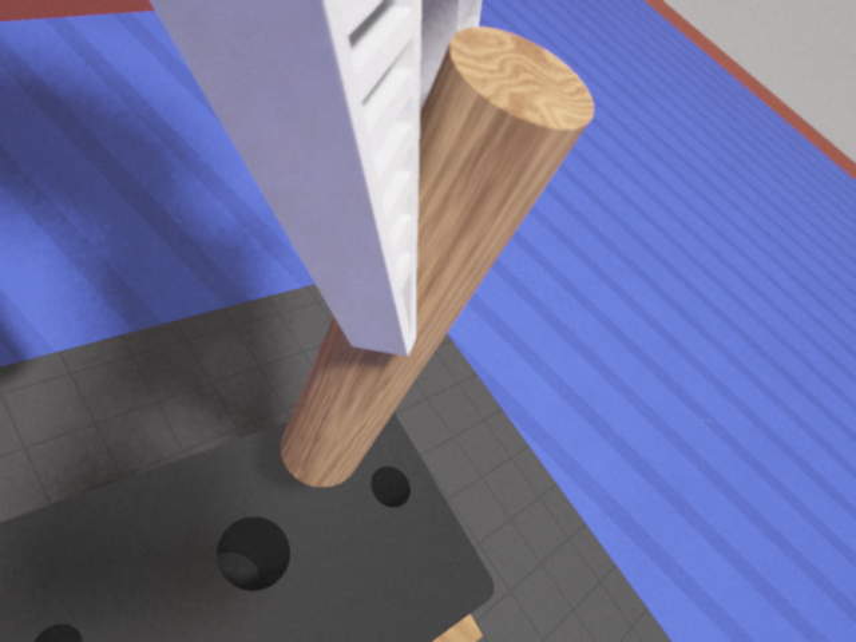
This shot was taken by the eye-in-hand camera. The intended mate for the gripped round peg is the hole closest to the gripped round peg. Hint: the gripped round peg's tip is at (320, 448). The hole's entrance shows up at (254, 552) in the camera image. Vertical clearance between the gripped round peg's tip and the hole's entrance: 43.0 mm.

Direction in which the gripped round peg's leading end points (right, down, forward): [-0.36, 0.58, 0.73]

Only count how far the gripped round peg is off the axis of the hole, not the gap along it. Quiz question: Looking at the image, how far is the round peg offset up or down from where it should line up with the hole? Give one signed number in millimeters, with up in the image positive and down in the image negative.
+12.1 mm
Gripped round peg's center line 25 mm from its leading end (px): (347, 399)
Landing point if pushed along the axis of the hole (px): (272, 512)

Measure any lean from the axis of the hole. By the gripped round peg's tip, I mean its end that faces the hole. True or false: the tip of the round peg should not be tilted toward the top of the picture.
True

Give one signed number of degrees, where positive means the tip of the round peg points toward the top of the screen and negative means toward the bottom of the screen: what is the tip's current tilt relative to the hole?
2
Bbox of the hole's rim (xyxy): [216, 516, 290, 590]

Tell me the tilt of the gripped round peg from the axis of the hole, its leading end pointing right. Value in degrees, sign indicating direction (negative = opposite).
6
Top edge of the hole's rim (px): (260, 517)
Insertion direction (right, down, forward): [-0.45, 0.58, 0.68]
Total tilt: 6°
